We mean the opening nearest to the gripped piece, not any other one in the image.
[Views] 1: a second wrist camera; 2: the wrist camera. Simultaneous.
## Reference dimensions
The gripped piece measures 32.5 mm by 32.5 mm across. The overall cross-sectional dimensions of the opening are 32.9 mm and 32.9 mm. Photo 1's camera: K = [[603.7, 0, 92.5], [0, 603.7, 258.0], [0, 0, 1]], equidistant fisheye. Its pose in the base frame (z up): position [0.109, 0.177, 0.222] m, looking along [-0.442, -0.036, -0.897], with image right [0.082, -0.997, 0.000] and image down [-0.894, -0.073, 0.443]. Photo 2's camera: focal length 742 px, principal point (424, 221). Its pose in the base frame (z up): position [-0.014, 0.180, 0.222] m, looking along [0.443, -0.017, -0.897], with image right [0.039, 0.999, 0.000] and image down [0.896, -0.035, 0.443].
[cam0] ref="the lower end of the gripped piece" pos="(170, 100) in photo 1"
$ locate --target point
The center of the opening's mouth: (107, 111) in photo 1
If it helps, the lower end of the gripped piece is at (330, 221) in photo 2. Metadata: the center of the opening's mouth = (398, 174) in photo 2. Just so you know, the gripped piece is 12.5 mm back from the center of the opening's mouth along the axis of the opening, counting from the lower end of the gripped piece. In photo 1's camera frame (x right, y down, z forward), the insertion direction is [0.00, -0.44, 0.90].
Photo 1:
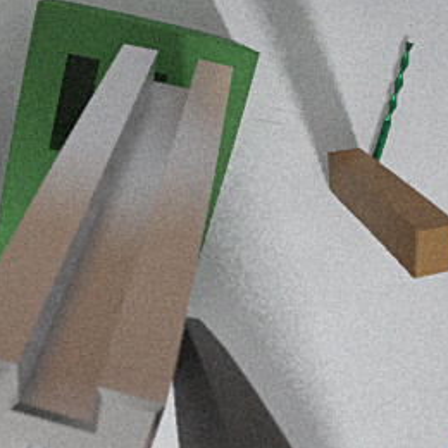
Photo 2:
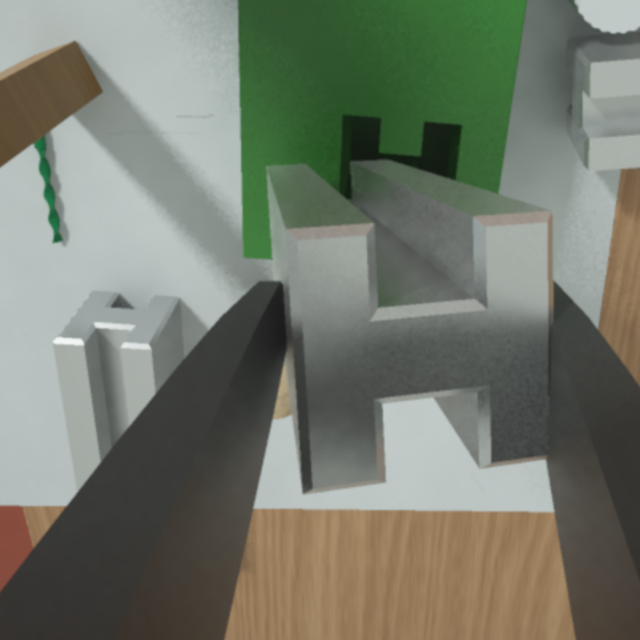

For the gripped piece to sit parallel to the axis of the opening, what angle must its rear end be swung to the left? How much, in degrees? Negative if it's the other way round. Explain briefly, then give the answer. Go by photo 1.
Tip at (170, 100)
50 mm back along its center line: (137, 195)
If it were straight, that would be at (197, 144)
The difference has a component of 55.2 px to the left
At about 4.25 px/mm, that's 55.2 / 4.25 = 13.0 mm
Its rear end leans asin(13.0 / 50) = 15° that way, so its tip points to the right
Answer: -15

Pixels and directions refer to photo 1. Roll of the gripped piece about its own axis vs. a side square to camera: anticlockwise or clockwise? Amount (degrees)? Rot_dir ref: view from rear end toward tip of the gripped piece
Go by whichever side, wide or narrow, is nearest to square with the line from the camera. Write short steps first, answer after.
Across its tip, its midline runs from (122, 90) to (218, 111)
Square to the camera, that would run from (124, 85) to (216, 117)
So it's rolled about 8° anticlockwise
Answer: 8 degrees anticlockwise

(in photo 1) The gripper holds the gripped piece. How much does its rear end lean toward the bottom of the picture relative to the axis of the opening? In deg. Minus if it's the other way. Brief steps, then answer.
Tip at (170, 100)
50 mm back along its center line: (137, 195)
If it were straight, that would be at (197, 144)
The difference has a component of 56.4 px toward the bottom of the picture
At about 4.07 px/mm, that's 56.4 / 4.07 = 13.9 mm
Its rear end leans asin(13.9 / 50) = 16° that way, so its tip points toward the top of the picture
Answer: 16

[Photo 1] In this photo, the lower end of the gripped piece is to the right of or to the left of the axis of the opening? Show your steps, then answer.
Tip at (170, 100), opening at (107, 111)
Gap along the axis ≈ 12.5 mm
Pushed straight in, it lands at (165, 93)
Its miss has a component of 58.3 px to the right
Scale that way ≈ 3.06 px/mm
Offset = 58.3 / 3.06 = 19.1 mm
Answer: Right

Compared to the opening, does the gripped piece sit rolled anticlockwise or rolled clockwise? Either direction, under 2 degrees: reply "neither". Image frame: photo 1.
Anticlockwise

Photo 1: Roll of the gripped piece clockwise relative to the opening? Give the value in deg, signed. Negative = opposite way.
-5

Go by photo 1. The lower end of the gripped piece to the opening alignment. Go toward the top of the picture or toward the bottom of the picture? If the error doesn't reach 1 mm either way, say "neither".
Down

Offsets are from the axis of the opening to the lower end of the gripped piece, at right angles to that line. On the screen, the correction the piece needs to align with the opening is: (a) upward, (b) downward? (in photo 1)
(b) downward

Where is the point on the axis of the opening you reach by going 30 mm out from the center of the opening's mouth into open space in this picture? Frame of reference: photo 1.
(109, 134)

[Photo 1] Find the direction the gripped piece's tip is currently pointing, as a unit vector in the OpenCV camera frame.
[0.26, -0.66, 0.71]

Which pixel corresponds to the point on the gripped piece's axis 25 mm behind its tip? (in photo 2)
(341, 236)

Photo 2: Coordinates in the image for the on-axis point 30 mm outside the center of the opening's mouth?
(394, 221)

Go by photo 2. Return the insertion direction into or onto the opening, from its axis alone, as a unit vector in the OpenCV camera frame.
[0.00, -0.44, 0.90]

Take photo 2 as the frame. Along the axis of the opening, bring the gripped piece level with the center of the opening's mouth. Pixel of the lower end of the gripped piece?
(335, 202)
